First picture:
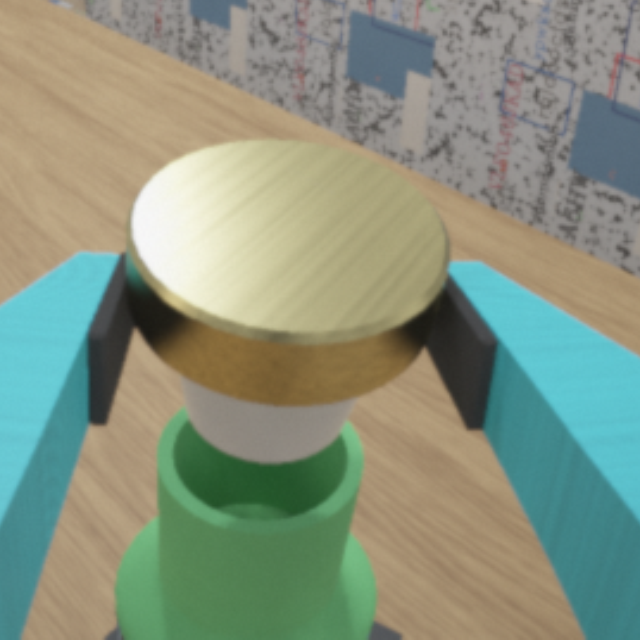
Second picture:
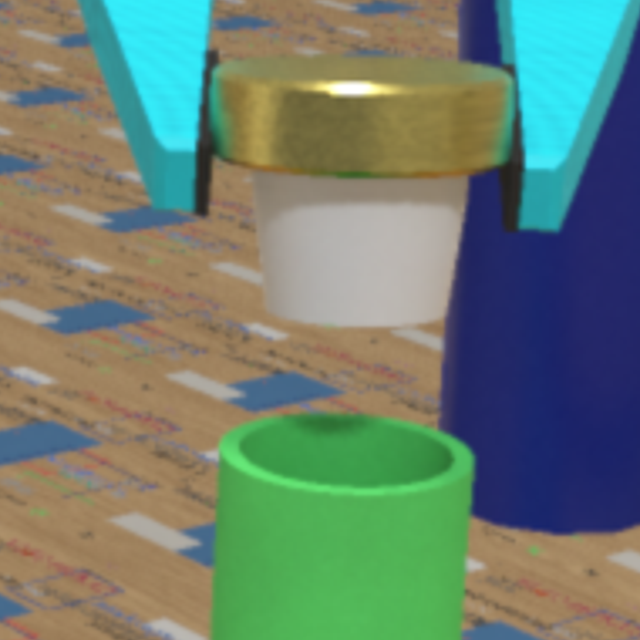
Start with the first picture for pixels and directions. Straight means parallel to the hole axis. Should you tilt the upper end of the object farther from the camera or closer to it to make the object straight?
farther
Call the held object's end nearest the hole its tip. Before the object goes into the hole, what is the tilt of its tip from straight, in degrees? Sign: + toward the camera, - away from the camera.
-5.4°
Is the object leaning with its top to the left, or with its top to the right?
Top to the right
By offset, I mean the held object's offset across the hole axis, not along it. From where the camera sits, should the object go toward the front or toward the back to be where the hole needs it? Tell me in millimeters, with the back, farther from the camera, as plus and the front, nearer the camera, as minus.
+5.9 mm
